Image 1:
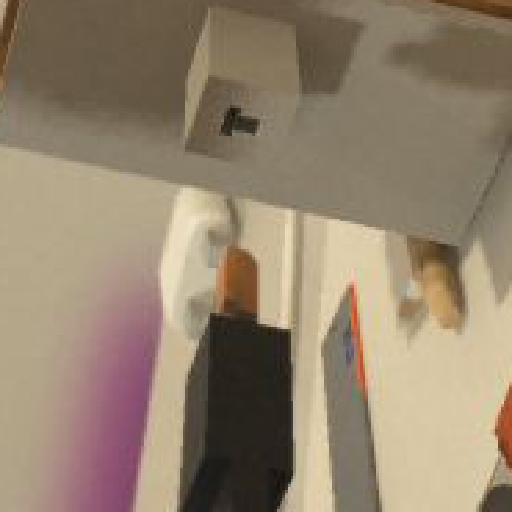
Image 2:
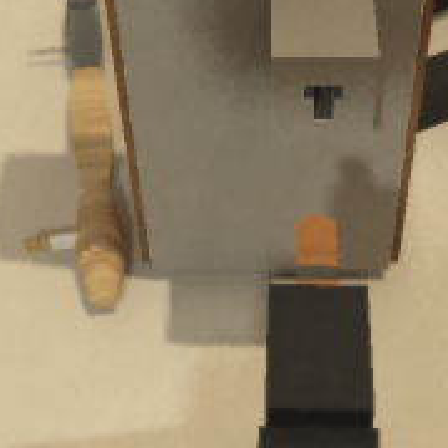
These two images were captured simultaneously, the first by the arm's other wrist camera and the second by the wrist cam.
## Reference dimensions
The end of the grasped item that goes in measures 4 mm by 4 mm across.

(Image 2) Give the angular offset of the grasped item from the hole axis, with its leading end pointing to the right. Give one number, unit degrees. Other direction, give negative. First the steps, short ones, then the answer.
Leading end at (315, 222)
20 mm back along its center line: (317, 365)
If it were straight, that would be at (320, 367)
The difference has a component of 3.6 px to the left
At about 10.83 px/mm, that's 3.6 / 10.83 = 0.3 mm
Its back end leans asin(0.3 / 20) = 1° that way, so its leading end points to the right
Answer: 1
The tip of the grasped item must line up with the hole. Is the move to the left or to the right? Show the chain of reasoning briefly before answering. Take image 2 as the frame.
Leading end at (315, 222), hole at (323, 104)
Gap along the axis ≈ 20.5 mm
Pushed straight in, it lands at (311, 103)
Its miss has a component of 12.2 px to the left
Scale that way ≈ 8.58 px/mm
Offset = 12.2 / 8.58 = 1.4 mm
Answer: right
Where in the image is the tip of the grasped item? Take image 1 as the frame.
(239, 251)
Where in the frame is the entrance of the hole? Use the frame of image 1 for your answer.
(241, 124)
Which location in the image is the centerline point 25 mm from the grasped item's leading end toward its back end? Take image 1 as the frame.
(235, 460)
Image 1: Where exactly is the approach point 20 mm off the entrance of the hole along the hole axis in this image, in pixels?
(243, 239)
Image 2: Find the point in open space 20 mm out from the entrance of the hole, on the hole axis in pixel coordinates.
(329, 219)
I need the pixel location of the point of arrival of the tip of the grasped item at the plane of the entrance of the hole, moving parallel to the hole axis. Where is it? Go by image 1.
(238, 133)
